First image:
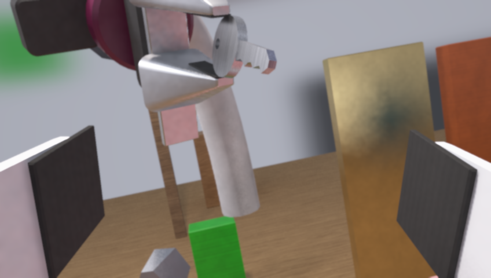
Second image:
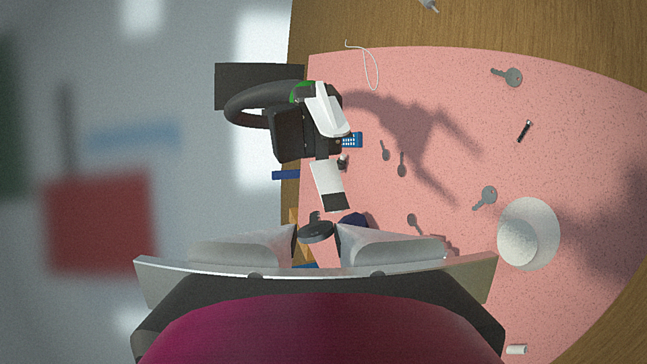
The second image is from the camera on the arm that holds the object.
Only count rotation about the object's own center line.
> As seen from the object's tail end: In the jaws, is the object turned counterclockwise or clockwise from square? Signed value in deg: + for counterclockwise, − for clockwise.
15
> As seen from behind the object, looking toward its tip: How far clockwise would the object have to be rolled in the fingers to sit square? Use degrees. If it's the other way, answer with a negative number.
15
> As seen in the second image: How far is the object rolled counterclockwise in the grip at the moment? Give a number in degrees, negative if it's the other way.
15
